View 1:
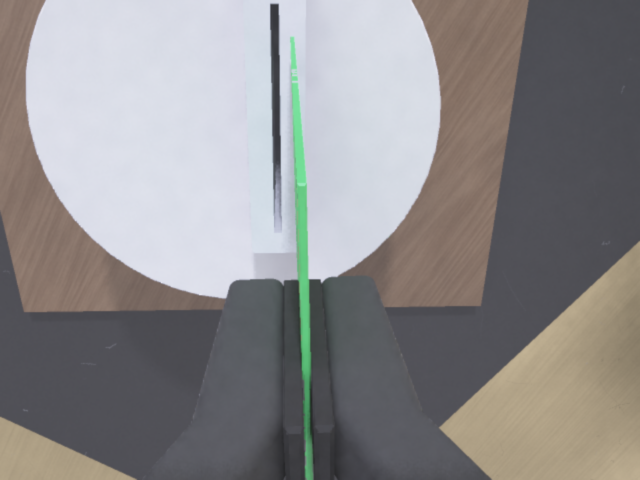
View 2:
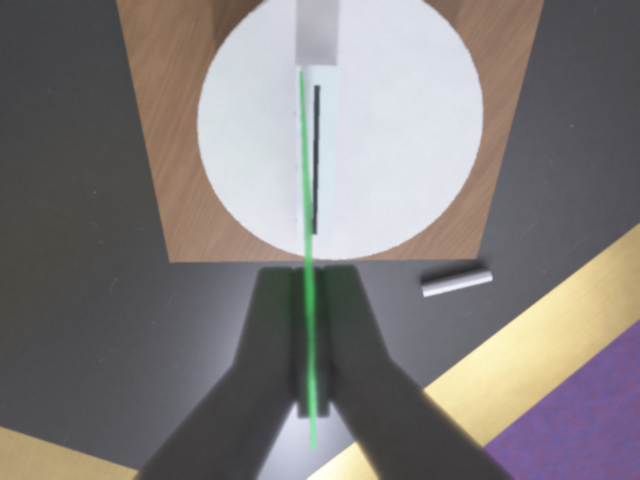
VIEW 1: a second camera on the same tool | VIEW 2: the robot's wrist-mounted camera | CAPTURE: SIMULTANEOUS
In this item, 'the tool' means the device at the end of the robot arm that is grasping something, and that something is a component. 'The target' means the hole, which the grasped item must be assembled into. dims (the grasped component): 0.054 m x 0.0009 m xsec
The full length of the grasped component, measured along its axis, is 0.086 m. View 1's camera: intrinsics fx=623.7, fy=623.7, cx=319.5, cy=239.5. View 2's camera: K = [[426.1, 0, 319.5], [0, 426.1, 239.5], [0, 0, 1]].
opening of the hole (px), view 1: (276, 127)
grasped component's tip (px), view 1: (295, 156)
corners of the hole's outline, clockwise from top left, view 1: (269, 5), (279, 5), (281, 231), (274, 231)
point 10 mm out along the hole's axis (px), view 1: (275, 140)
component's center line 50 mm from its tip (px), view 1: (300, 257)
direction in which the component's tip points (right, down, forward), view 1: [-0.05, -0.45, 0.89]
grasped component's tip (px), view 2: (303, 156)
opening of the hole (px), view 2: (315, 167)
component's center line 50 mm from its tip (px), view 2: (306, 235)
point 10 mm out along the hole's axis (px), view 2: (317, 179)
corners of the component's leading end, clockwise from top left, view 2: (299, 75), (302, 75), (306, 223), (303, 223)
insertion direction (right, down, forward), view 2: [-0.05, -0.53, 0.85]
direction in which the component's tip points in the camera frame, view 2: [-0.05, -0.53, 0.85]
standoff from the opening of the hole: 4.3 mm
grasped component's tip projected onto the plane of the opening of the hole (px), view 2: (302, 152)
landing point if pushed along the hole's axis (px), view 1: (295, 150)
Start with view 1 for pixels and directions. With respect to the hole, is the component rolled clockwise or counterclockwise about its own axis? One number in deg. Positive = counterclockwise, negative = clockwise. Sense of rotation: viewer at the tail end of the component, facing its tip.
1
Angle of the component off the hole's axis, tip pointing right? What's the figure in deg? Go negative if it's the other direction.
0
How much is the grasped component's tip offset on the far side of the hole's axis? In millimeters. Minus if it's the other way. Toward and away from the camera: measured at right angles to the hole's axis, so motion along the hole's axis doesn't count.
5.5
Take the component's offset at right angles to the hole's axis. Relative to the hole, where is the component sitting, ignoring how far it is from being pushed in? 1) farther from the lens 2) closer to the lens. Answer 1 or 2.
1
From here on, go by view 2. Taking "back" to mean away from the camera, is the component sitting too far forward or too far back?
too far forward
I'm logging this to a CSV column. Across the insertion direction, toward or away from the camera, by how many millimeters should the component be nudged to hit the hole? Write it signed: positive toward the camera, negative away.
-5.8
